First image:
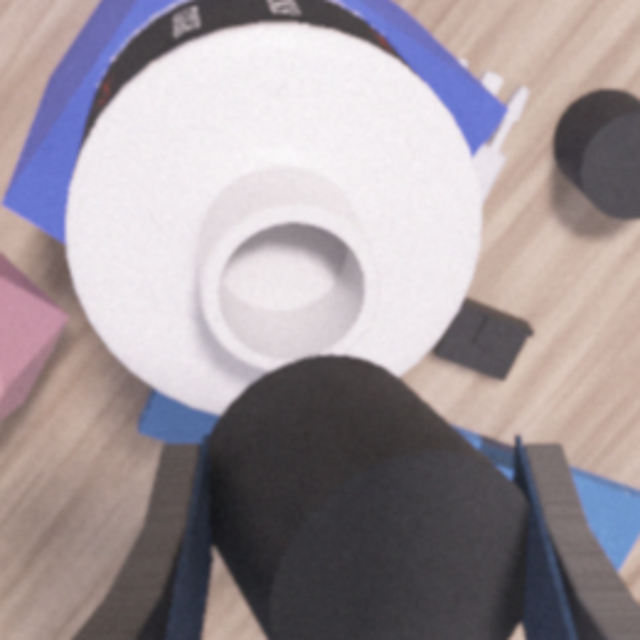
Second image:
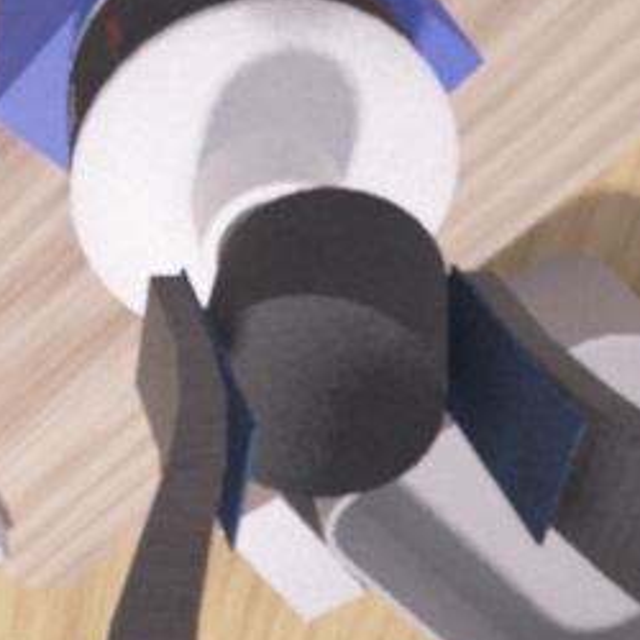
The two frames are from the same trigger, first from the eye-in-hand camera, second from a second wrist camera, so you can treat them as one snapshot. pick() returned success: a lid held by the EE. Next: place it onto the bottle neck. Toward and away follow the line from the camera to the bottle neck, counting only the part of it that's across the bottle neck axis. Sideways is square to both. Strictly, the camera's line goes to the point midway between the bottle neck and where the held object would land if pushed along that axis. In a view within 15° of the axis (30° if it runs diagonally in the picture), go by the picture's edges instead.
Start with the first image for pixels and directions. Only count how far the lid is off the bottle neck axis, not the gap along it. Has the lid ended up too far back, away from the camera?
Yes
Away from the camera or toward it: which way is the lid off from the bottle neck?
away
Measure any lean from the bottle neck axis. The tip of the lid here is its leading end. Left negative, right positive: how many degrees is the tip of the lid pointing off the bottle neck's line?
-14.2°
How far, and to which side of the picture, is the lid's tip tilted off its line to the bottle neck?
14.2° to the left
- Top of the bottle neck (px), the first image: (292, 292)
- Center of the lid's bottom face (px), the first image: (315, 469)
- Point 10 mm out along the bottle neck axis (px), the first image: (299, 320)
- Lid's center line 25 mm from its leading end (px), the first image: (397, 572)
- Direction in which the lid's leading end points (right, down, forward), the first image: [-0.36, -0.28, 0.89]
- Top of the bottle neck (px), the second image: (281, 253)
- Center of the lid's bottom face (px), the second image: (328, 283)
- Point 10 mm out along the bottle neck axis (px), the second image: (291, 284)
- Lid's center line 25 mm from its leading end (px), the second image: (313, 387)
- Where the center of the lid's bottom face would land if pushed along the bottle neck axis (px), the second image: (294, 188)
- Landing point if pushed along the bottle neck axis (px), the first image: (293, 366)
